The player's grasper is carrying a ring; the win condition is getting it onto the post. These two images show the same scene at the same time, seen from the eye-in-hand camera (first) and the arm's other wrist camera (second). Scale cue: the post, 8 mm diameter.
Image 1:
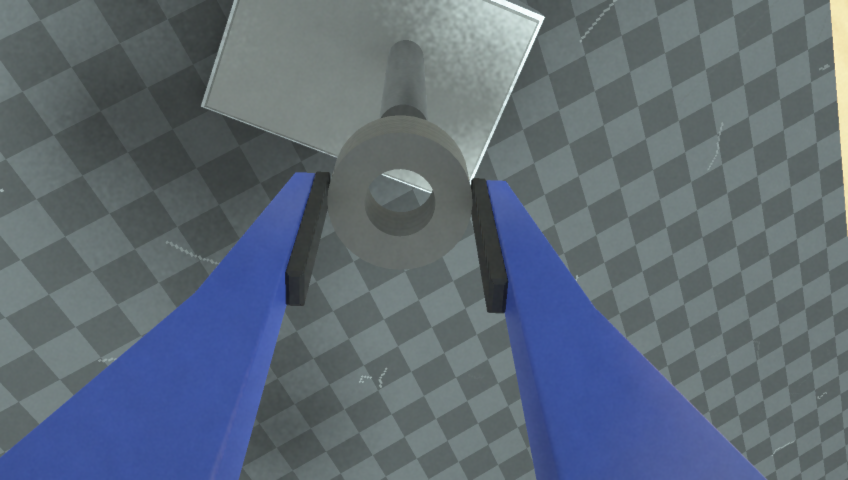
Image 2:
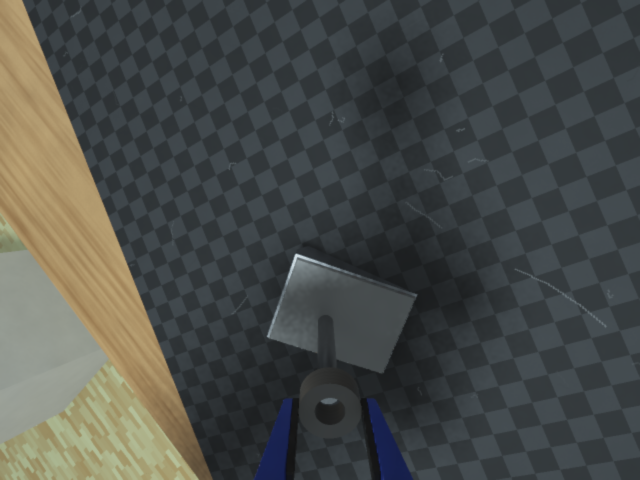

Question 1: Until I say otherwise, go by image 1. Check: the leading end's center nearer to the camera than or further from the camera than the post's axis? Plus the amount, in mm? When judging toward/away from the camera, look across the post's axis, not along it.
6 mm further

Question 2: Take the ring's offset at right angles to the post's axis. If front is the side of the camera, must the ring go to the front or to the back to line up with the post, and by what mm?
To the front, 6 mm.

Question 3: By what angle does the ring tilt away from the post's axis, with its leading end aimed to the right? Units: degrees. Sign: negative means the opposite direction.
0
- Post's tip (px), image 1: (403, 129)
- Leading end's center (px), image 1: (400, 181)
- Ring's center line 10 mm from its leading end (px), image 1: (400, 202)
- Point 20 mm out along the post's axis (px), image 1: (401, 166)
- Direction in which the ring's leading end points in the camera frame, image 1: [-0.01, -0.37, 0.93]
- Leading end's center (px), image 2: (329, 393)
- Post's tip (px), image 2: (328, 394)
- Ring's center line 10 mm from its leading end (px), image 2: (330, 411)
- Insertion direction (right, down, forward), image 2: [0.00, -0.26, 0.97]
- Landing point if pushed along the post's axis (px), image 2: (328, 380)
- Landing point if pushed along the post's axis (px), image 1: (401, 165)

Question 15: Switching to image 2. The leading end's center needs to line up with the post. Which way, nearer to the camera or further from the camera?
Further
